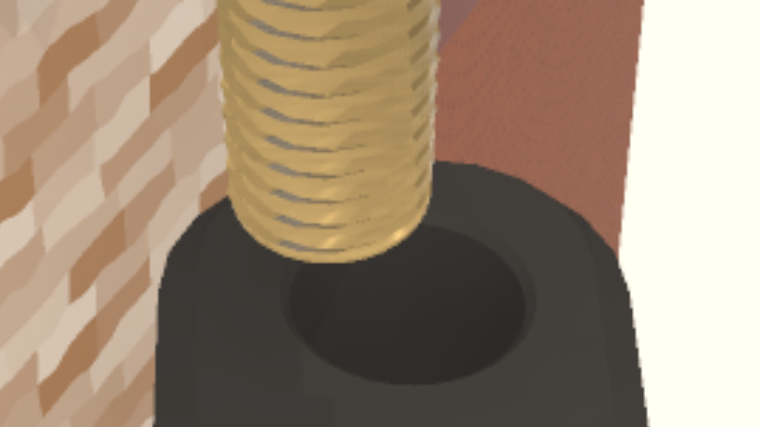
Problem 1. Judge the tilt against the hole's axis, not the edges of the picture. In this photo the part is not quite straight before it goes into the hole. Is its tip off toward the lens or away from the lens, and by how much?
Away from the lens, 6°
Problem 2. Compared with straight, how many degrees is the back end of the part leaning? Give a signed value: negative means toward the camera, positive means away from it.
-6°
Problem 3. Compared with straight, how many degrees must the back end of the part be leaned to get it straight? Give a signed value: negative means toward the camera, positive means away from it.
+6°
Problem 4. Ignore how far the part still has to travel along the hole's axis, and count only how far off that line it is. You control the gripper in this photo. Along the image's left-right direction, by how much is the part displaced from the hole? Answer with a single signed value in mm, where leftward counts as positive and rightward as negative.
+3.2 mm
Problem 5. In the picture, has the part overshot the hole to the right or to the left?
It has overshot to the left.
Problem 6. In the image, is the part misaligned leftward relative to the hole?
Yes
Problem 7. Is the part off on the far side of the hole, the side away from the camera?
Yes
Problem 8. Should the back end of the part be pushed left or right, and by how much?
Right, 2°
